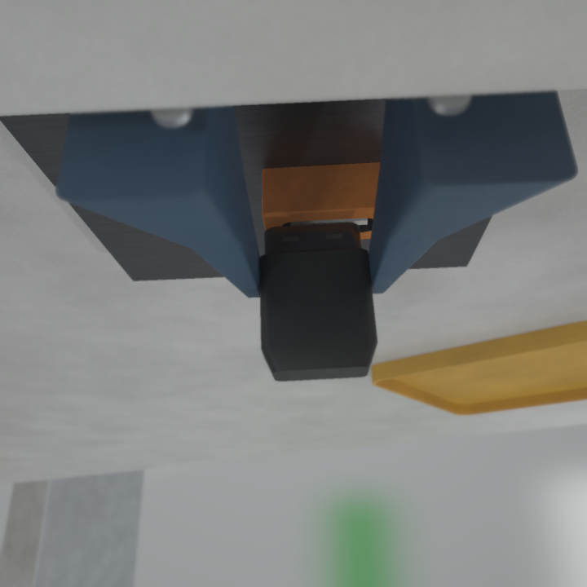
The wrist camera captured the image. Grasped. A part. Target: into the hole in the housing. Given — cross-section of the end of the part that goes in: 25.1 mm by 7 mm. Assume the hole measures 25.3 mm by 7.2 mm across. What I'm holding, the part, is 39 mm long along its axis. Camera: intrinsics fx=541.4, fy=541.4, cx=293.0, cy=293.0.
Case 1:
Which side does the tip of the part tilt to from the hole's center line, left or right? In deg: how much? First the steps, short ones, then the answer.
Tip at (311, 230)
30 mm back along its center line: (318, 338)
If it were straight, that would be at (315, 339)
The difference has a component of 3.4 px right
At about 4.15 px/mm, that's 3.4 / 4.15 = 0.8 mm
Its tail end leans asin(0.8 / 30) = 2° that way, so its tip points left
Final answer: Left, 2 degrees
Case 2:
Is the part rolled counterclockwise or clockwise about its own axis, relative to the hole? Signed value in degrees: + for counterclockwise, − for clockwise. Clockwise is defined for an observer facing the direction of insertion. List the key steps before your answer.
Across its tip, its midline runs from (264, 233) to (359, 227)
Matched to the hole, that would run from (264, 234) to (359, 227)
So it's rolled about 1° clockwise
Final answer: -1
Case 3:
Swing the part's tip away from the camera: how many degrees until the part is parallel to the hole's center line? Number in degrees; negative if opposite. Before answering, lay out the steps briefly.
If it were straight, the part would be seen about 60° from end-on
It's seen about 60° from end-on
Its tail end leans 60 - 60 = 0°
Final answer: 0
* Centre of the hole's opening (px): (328, 226)
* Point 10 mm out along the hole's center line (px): (330, 261)
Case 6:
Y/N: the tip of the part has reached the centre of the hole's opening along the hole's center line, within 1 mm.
Yes
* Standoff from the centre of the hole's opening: 0.5 mm
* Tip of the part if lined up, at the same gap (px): (329, 228)
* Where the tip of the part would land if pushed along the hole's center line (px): (311, 229)
